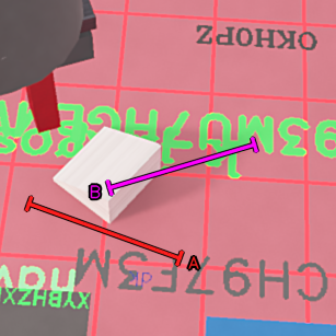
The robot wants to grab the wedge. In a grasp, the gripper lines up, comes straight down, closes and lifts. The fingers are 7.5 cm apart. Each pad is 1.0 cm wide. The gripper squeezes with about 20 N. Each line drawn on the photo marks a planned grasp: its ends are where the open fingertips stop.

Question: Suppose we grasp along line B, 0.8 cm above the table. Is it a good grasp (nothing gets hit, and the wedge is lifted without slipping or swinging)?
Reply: No.
